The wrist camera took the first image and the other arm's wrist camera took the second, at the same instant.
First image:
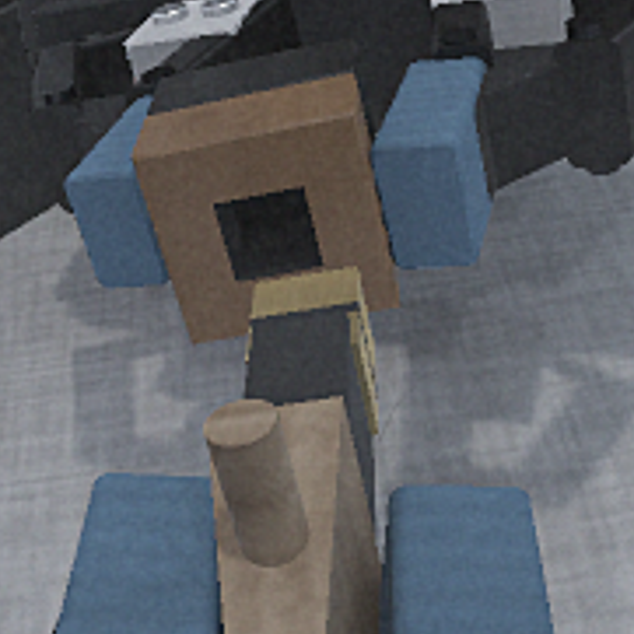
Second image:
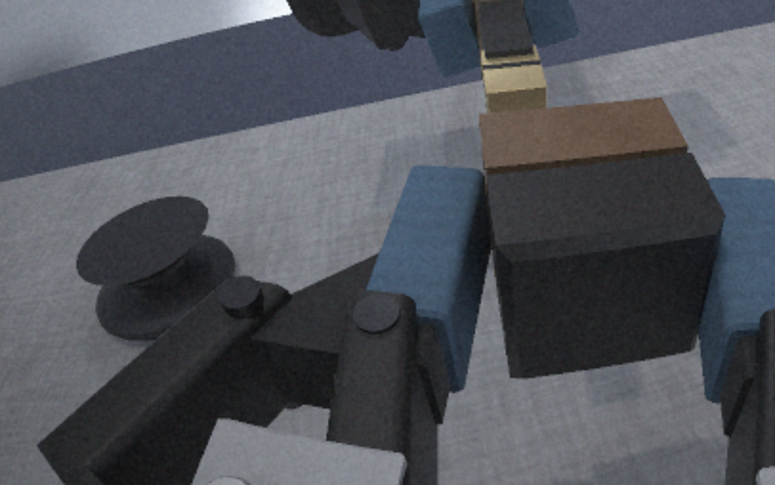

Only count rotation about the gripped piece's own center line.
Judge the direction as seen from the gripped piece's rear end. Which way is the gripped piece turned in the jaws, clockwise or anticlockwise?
Anticlockwise
